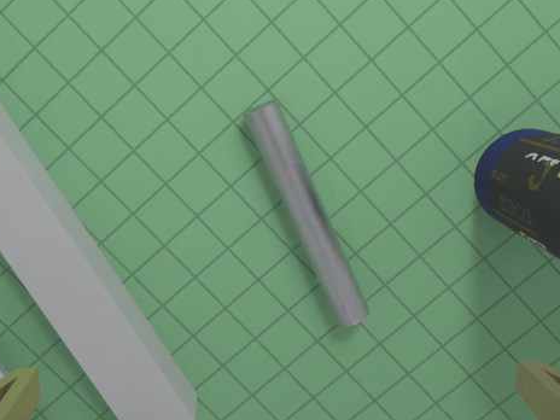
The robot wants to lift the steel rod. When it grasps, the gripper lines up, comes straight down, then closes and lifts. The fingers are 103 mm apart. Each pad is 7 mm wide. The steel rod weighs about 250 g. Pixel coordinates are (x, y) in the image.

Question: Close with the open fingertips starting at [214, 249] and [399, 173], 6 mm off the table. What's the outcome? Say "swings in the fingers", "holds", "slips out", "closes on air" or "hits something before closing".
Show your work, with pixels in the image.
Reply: Way in: clear.
The fingers overlap it by 13 mm from their tips.
Width at the pads: 18 mm
Once gripped, the pads press on it head-on.
Weight: about 250 g
Center of mass: [307, 214], 0 mm horizontally from the middle of where it's gripped
The pads can hold that.
Answer: holds
